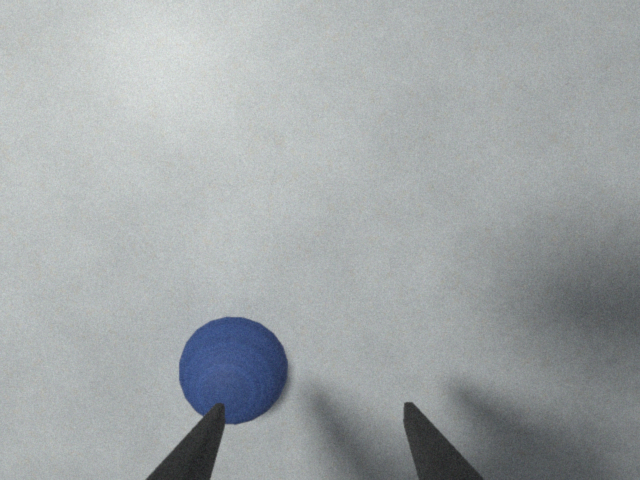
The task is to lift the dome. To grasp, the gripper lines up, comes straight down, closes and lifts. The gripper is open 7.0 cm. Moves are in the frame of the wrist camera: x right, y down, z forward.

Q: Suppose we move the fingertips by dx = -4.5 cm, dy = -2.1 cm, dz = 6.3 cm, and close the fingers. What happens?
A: The fingers miss it, and close on air.

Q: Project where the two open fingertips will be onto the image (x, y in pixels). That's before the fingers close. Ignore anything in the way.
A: [162, 329] and [296, 329]
